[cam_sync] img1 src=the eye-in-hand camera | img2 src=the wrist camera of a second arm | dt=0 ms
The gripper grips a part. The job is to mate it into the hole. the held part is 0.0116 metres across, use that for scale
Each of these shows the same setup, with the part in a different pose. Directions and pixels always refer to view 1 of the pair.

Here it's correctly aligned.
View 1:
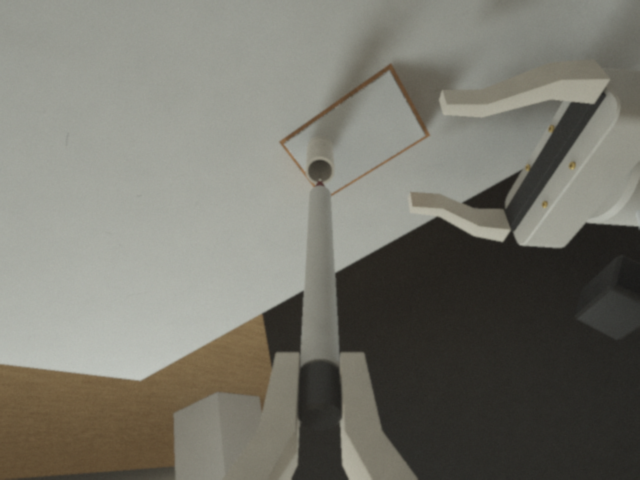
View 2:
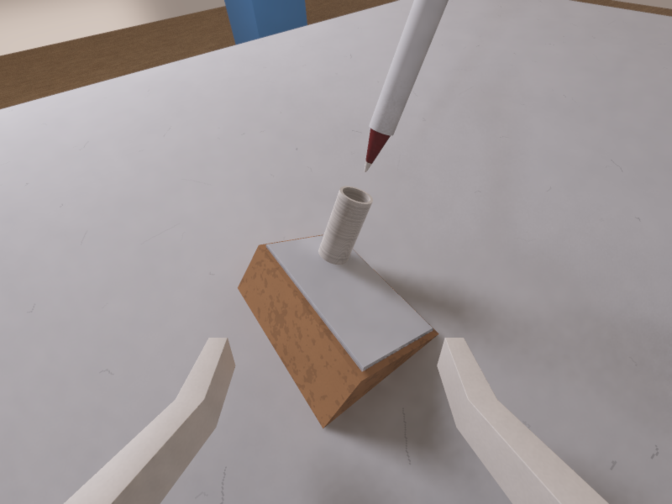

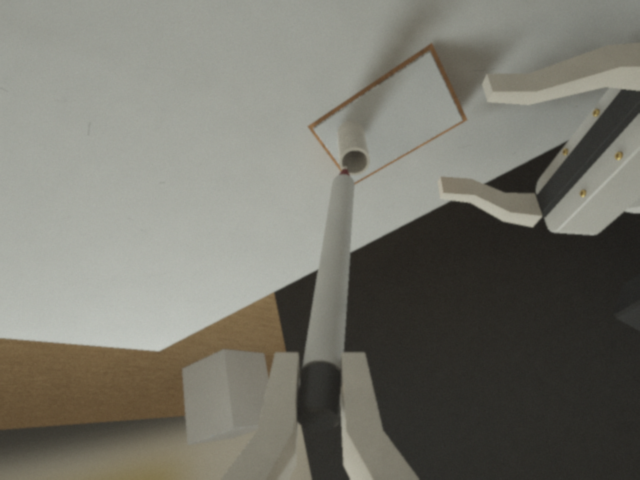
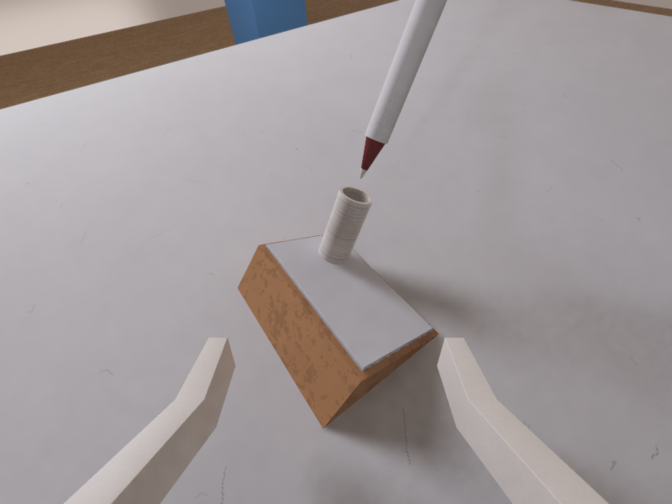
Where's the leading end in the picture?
(345, 167)
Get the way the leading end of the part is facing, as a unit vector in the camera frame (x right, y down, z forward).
[0.10, -0.60, 0.80]
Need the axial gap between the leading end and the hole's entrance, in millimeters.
6.7
